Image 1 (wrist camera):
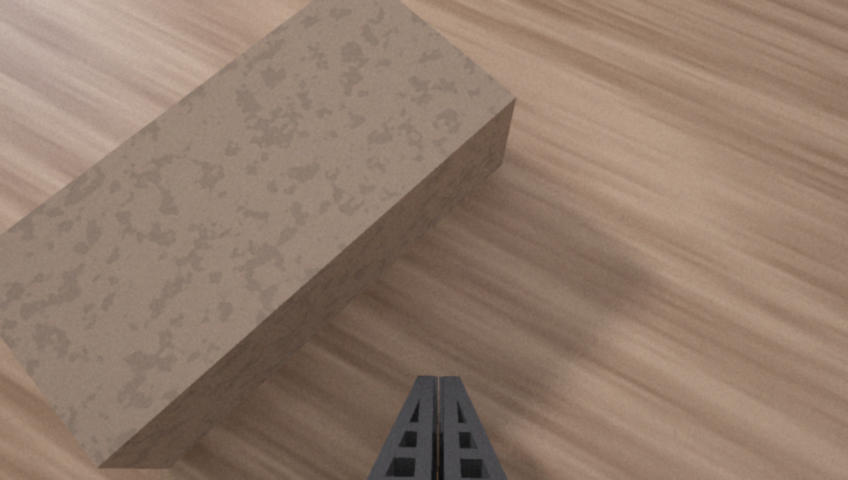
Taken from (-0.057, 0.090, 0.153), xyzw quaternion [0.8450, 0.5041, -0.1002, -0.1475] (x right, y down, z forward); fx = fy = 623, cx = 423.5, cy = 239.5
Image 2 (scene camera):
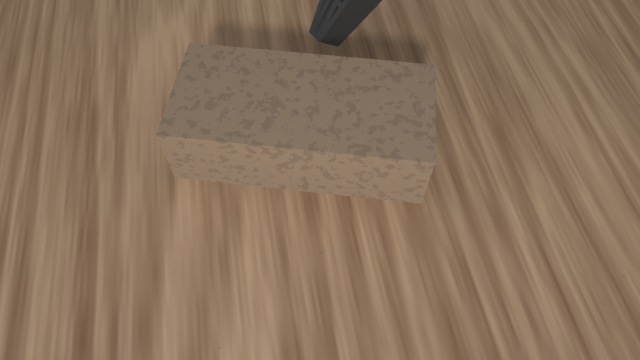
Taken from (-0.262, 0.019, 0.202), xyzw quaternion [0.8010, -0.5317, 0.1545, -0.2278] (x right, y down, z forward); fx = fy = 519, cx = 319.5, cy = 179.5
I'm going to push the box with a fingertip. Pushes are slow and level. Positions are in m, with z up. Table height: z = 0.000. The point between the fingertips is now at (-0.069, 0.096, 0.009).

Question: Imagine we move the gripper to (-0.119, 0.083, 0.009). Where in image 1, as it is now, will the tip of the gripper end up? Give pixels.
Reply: (293, 248)

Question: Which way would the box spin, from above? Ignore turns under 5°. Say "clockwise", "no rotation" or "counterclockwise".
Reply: no rotation

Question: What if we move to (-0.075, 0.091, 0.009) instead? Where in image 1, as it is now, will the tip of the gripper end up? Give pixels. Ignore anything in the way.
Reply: (405, 397)
